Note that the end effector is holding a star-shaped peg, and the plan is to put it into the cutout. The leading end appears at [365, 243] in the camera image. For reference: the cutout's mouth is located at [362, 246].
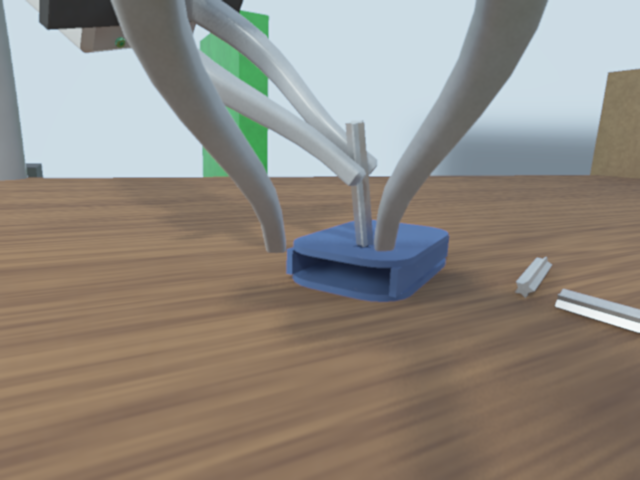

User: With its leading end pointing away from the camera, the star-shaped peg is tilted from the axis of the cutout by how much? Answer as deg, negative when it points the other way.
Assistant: +13.6

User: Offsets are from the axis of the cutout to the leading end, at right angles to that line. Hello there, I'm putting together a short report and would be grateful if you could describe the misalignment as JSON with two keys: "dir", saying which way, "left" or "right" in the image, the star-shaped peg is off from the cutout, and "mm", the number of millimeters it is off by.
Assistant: {"dir": "right", "mm": 1}

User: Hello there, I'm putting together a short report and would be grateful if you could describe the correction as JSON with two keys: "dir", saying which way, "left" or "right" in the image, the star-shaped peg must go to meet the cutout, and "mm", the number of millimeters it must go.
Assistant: {"dir": "left", "mm": 1}

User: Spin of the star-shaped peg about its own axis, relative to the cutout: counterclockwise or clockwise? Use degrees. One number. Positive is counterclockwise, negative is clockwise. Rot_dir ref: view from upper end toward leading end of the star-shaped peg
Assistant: -5.4

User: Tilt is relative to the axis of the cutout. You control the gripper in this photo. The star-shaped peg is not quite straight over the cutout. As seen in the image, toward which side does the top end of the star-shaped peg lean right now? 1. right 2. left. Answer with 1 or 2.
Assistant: 2
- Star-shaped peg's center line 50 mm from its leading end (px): [356, 134]
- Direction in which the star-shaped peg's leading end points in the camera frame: [0.12, 0.90, 0.43]
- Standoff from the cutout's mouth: 1 mm
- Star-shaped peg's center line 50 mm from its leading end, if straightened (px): [372, 131]
